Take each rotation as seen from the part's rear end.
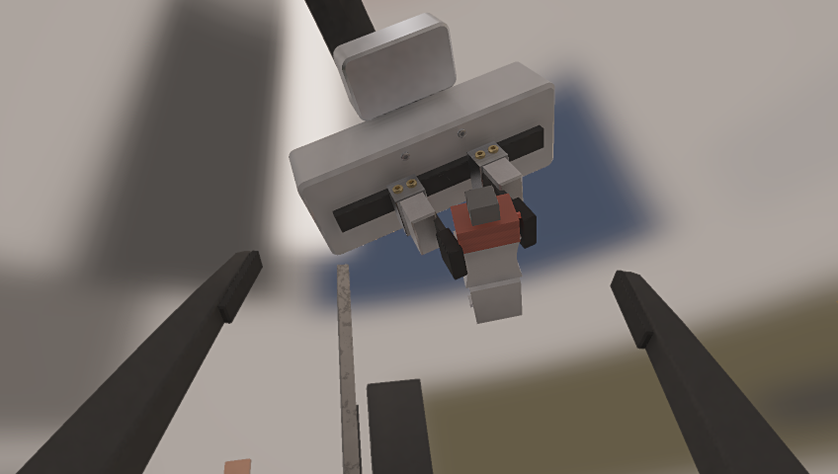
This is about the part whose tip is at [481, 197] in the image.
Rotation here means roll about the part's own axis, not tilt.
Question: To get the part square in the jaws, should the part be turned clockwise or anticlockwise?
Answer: Clockwise
